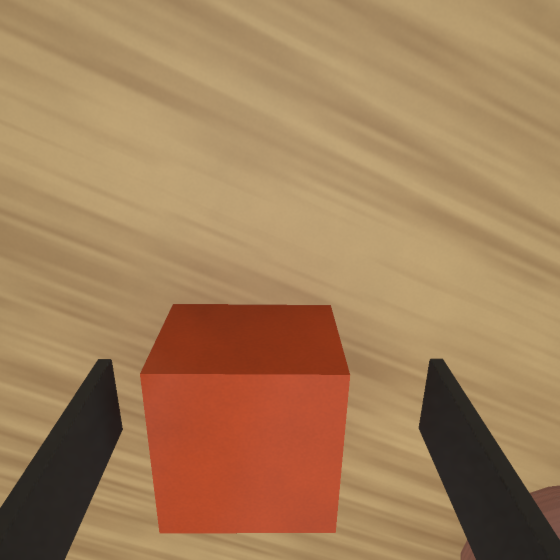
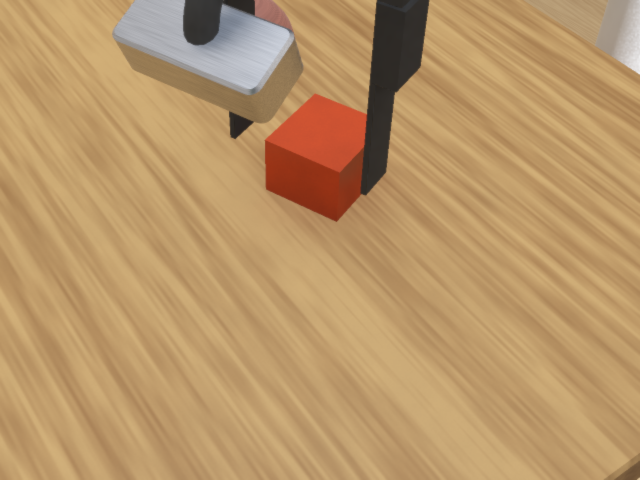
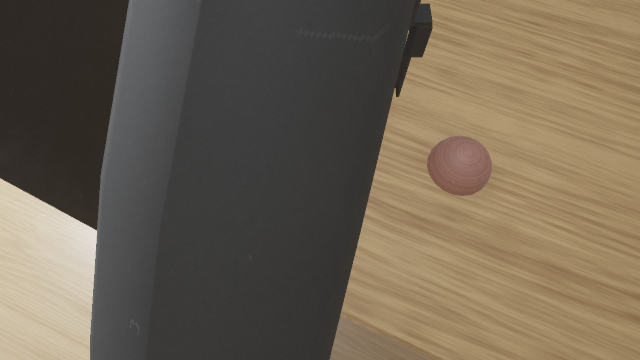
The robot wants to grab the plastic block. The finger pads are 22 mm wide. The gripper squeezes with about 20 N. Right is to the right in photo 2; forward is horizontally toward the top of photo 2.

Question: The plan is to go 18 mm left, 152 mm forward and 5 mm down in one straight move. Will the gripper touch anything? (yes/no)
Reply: yes
